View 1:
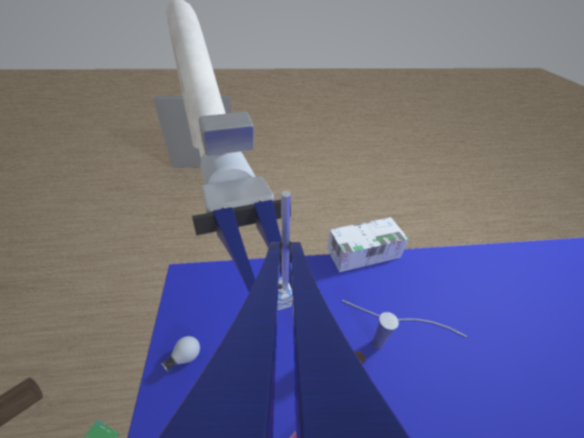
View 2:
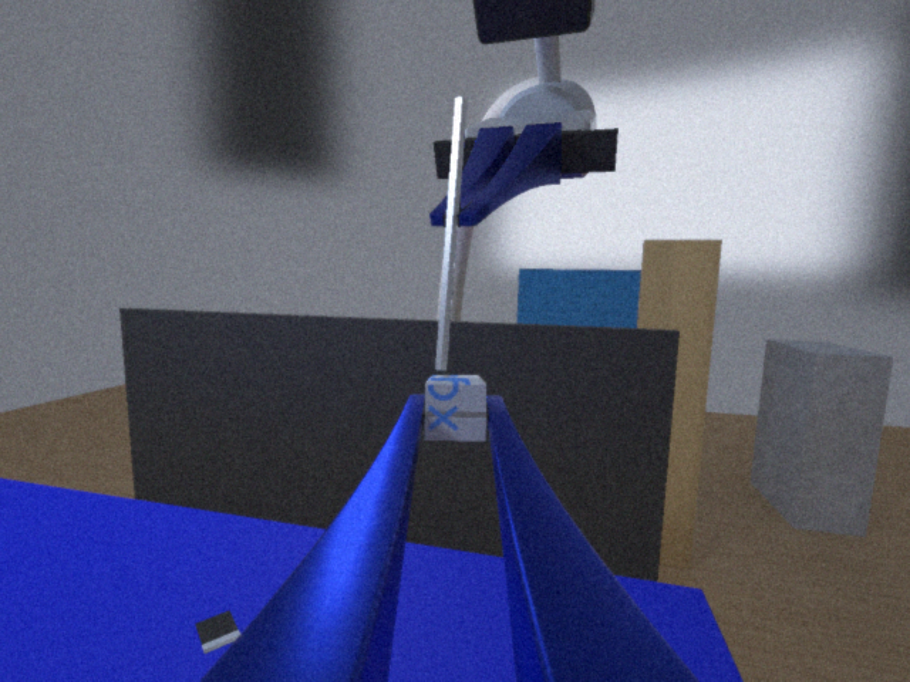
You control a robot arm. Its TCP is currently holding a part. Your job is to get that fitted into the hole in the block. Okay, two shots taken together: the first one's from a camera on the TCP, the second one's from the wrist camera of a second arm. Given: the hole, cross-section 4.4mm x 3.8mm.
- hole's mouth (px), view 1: (279, 286)
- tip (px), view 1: (285, 288)
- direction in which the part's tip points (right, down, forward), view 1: [-0.01, 0.63, 0.77]
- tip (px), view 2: (441, 369)
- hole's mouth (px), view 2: (448, 376)
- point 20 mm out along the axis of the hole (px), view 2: (449, 310)
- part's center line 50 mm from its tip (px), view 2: (453, 208)
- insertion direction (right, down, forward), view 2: [-0.01, 1.00, 0.02]
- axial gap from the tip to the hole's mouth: 1.8 mm
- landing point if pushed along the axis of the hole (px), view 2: (440, 375)
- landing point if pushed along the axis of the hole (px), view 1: (285, 289)

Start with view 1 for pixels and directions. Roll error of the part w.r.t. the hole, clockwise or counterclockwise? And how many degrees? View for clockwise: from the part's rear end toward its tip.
Unclear from this view: somewhere between 11° clockwise and 30° counterclockwise. A closer look or another angle would help.

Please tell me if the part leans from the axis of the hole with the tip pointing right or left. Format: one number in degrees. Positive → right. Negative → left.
+3

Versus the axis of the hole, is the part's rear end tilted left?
yes

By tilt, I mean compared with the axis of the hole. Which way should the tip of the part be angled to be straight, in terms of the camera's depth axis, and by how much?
Toward the camera, 2°
